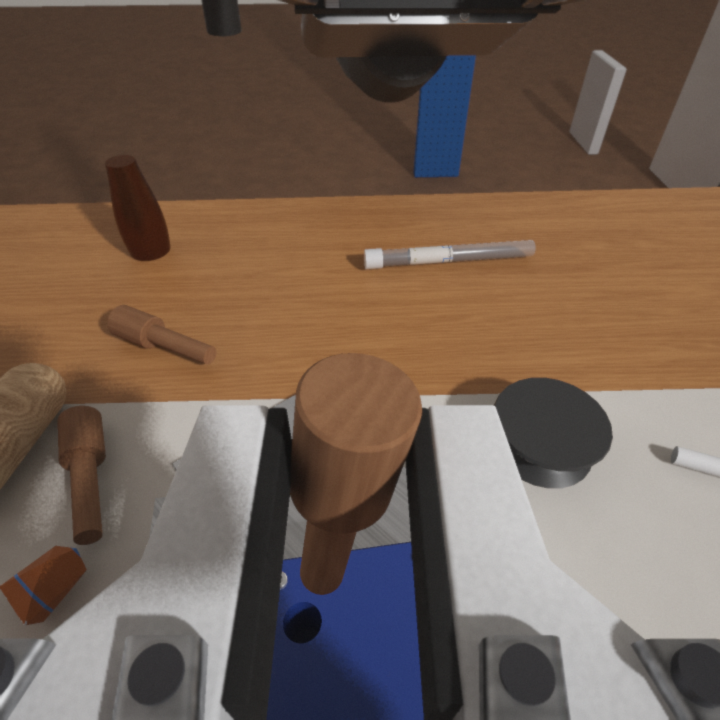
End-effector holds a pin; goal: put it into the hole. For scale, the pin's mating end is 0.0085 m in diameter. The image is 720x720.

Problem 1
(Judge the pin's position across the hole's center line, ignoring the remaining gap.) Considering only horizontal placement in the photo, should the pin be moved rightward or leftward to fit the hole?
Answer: It should be moved leftward.
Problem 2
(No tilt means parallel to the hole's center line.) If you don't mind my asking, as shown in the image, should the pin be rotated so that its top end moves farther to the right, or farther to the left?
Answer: Its top end should move 8° farther to the left.
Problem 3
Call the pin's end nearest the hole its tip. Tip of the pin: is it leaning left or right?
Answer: Left.
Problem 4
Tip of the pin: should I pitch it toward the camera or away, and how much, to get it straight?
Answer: Toward, 3°
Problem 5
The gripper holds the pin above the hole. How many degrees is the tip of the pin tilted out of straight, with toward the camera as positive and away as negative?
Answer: -3°
